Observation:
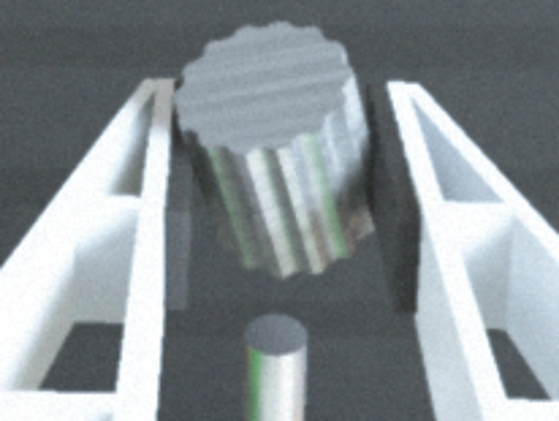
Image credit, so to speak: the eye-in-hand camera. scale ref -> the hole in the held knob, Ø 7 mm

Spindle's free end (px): (276, 334)
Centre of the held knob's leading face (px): (297, 206)
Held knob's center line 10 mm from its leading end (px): (278, 139)
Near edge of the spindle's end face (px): (275, 356)
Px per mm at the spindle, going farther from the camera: 6.3
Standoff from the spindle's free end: 15.9 mm
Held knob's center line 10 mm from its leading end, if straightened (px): (300, 121)
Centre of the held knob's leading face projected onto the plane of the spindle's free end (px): (292, 333)

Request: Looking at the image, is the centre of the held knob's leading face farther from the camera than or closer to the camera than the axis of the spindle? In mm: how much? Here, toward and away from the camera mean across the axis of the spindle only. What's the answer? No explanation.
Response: 0.3 mm farther

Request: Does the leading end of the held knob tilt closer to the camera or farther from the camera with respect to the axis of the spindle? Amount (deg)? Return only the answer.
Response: 15.4° farther

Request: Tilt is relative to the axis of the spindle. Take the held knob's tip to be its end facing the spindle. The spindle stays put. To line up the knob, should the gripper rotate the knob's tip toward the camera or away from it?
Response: Rotate the tip 15.4° toward the camera.
